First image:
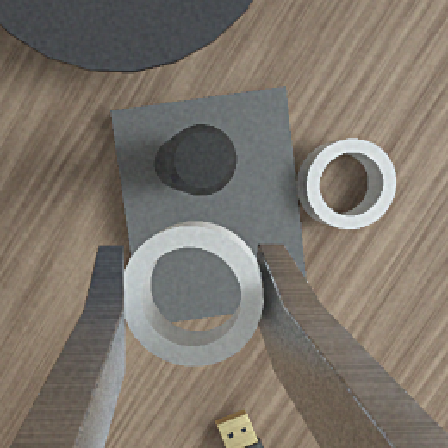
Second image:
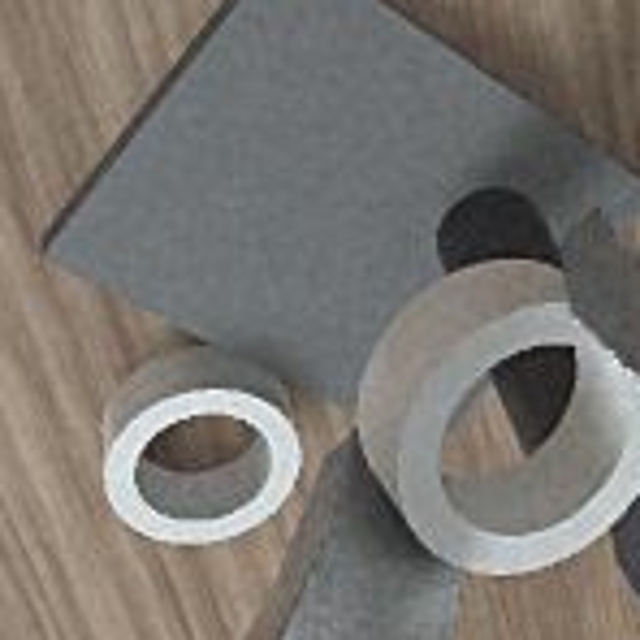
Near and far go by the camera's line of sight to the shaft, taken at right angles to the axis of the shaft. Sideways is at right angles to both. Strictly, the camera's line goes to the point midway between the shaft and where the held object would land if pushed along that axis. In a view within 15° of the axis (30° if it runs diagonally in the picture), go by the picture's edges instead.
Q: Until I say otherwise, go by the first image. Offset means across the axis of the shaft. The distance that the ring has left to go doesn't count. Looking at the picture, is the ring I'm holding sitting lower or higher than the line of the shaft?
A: lower
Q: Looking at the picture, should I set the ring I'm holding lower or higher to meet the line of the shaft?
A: higher
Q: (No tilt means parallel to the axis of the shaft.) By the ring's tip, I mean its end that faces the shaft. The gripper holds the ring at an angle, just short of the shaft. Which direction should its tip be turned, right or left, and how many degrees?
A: Left, 13 degrees
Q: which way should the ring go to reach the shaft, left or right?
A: right
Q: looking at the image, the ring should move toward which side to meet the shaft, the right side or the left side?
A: the right side
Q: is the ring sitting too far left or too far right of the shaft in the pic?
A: too far left
